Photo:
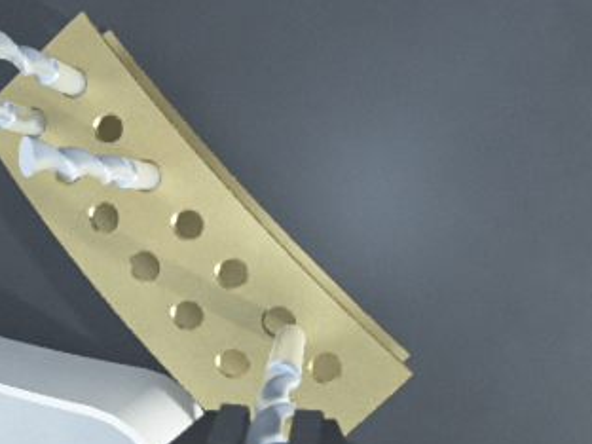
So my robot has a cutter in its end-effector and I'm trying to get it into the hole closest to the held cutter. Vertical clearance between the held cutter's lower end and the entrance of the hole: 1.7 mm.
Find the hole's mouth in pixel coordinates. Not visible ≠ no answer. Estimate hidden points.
x=278, y=321

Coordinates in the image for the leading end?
x=290, y=336

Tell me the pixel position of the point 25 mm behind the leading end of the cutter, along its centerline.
x=285, y=359

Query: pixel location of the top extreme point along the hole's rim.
x=278, y=307

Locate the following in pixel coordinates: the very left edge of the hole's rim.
x=263, y=321

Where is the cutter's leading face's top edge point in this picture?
x=290, y=326

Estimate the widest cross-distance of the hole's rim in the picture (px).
30 px

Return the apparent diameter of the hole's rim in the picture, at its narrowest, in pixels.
28 px

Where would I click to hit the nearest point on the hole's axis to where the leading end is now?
x=277, y=323

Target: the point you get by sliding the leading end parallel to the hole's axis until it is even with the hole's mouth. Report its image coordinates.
x=291, y=335

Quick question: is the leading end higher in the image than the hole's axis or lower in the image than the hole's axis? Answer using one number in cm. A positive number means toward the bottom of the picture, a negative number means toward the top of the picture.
0.37

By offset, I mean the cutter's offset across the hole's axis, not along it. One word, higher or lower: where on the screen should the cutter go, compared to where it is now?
higher

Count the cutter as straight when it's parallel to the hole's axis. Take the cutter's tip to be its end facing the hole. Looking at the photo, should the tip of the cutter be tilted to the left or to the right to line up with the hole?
To the right.

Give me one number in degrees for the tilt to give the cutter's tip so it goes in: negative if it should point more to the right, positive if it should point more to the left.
-5°

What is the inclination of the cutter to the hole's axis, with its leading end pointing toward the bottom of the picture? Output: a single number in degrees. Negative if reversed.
-1
